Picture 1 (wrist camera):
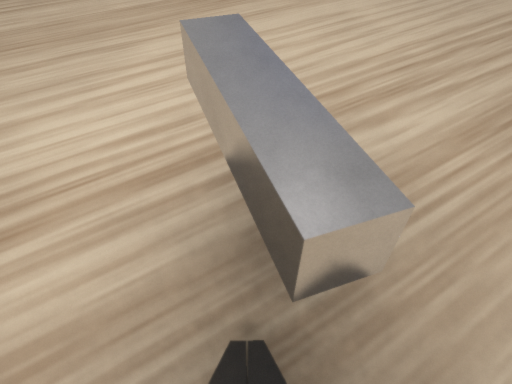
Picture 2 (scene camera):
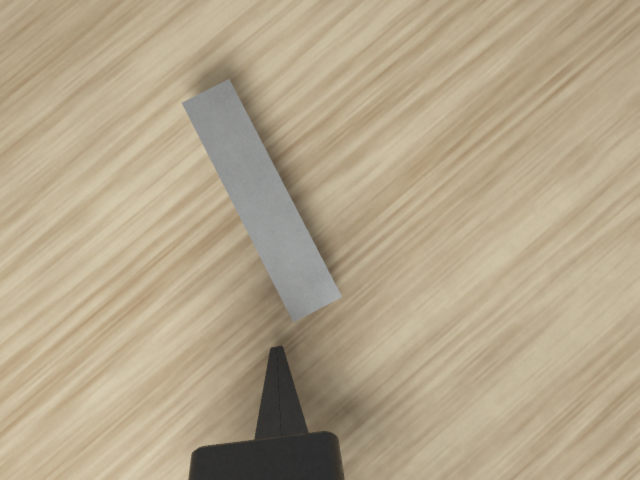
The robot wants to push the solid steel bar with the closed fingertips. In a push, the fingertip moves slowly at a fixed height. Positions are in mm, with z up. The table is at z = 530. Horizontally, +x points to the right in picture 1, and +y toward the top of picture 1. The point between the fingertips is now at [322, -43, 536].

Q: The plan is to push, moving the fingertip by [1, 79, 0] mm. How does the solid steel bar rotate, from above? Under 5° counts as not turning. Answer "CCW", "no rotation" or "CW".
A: CCW

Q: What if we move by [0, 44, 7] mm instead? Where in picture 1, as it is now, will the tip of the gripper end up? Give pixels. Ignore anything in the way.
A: [249, 205]

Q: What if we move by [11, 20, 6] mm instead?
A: [289, 273]

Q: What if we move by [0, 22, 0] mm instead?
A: [248, 278]

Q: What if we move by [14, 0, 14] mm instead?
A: [313, 334]
